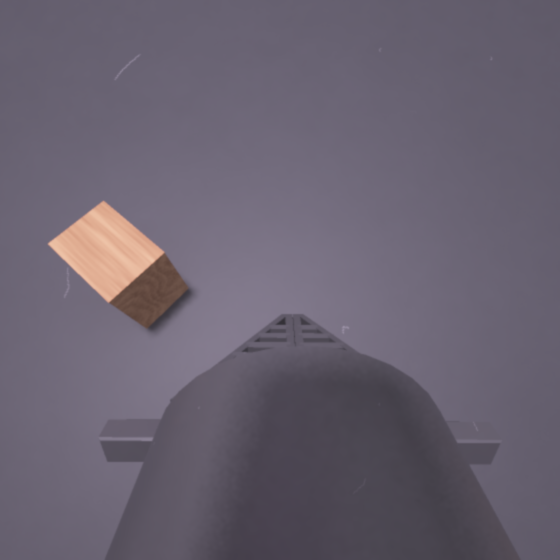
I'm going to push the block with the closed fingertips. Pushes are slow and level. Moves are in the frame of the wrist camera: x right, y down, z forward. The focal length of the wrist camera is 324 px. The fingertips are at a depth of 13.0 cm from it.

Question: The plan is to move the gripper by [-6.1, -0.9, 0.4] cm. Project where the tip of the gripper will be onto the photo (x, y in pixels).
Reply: [143, 297]

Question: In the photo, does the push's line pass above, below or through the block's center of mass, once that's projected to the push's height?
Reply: Below it

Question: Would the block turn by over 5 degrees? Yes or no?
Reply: Yes

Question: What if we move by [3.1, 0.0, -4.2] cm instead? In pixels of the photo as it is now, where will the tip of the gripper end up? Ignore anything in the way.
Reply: [414, 340]

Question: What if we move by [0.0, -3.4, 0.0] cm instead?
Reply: [292, 236]

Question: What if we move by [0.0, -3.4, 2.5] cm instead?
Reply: [290, 242]

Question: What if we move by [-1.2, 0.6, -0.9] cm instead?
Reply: [261, 340]
